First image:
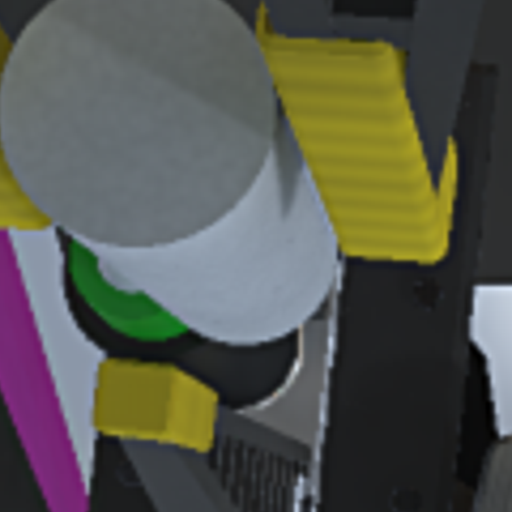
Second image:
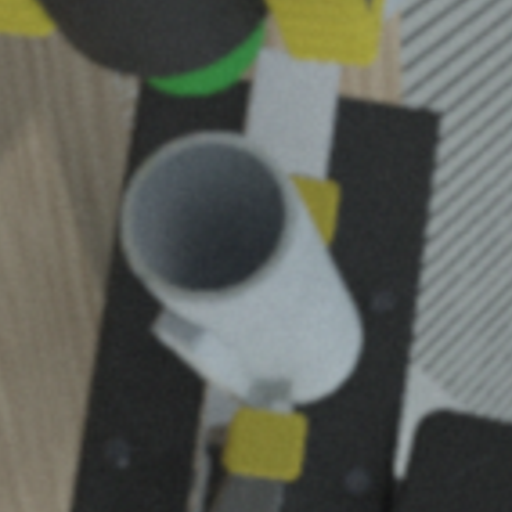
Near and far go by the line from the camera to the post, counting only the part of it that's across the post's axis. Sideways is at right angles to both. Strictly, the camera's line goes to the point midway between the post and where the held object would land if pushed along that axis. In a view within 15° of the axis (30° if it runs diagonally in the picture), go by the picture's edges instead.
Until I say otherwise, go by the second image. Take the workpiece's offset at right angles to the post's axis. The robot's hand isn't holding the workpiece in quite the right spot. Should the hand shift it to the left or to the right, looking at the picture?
It should shift it to the right.

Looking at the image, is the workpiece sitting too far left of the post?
Yes

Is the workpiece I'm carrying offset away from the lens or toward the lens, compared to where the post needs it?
It's offset toward the lens.
